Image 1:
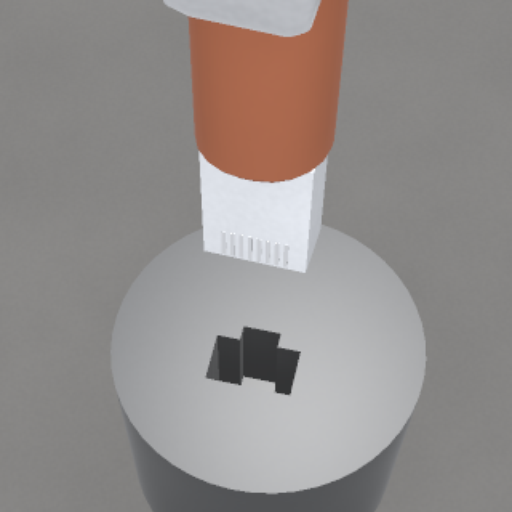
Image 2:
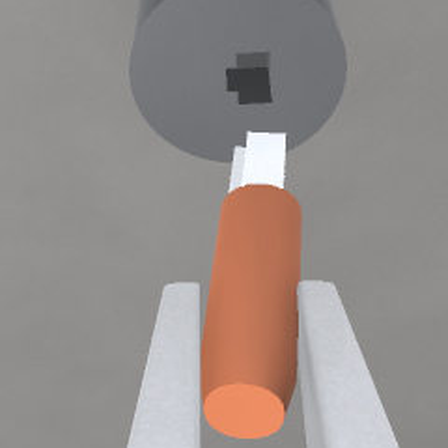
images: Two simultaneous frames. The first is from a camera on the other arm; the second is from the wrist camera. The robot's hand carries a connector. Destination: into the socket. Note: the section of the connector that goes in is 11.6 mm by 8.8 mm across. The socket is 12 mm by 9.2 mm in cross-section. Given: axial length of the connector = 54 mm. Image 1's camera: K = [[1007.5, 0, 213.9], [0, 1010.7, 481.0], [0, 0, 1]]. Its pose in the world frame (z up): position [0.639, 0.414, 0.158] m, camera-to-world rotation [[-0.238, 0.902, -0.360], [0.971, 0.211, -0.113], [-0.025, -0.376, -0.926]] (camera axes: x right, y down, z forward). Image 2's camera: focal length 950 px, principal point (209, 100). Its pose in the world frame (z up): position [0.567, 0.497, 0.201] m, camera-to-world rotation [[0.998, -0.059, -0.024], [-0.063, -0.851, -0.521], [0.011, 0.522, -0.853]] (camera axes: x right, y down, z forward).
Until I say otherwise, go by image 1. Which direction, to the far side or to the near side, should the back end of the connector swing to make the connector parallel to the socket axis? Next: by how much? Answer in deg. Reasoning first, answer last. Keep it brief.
Tip at (262, 241)
20 mm back along its center line: (266, 94)
If it were straight, that would be at (266, 112)
The difference has a component of 19.9 px to the far side
At about 8.42 px/mm, that's 19.9 / 8.42 = 2.4 mm
Its back end leans asin(2.4 / 20) = 7° that way, so its tip points to the near side
Answer: near side, 7°
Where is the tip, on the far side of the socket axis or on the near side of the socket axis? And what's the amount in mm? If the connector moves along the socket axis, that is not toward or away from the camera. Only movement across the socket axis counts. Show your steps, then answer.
Image 1: tip at (262, 241), socket at (253, 364)
Image 2: tip at (266, 158), socket at (254, 78)
Let g be the gap along the axis, d the offset away from image 1's camera, and s the offset to the right in image 1
s ≈ 0.8 mm
In image 1 it looks 13.7 mm out along the axis: 0.48 g + 0.88 d = 13.7
In image 2 it looks 0.6 mm across the axis (right is positive): -0.99 d - 0.15 s = 0.6
Solving: g = 29.9 mm, d = -0.7 mm
Answer: near side, 0.7 mm
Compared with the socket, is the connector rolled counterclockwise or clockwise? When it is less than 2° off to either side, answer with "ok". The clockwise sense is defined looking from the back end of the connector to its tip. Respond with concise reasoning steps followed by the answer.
Across its tip, its midline runs from (212, 230) to (313, 252)
Matched to the socket, that would run from (212, 232) to (313, 250)
So it's rolled about 3° clockwise
Answer: clockwise
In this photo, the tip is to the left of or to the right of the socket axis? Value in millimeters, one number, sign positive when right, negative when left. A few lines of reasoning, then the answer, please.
Tip at (262, 241), socket at (253, 364)
Gap along the axis ≈ 29.8 mm
Pushed straight in, it lands at (258, 369)
Its miss has a component of 5.5 px right
Scale that way ≈ 7.2 px/mm
Offset = 5.5 / 7.2 = 0.8 mm
Answer: 0.8
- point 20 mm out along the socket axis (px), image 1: (254, 284)
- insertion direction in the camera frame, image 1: [0.03, 0.38, 0.93]
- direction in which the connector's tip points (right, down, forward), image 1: [0.03, 0.48, 0.88]
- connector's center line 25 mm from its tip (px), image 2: (257, 256)
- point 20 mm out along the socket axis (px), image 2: (260, 132)
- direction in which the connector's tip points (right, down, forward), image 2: [0.10, -0.55, 0.83]
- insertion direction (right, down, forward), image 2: [-0.01, -0.52, 0.85]
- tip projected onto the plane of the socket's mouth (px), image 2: (257, 74)
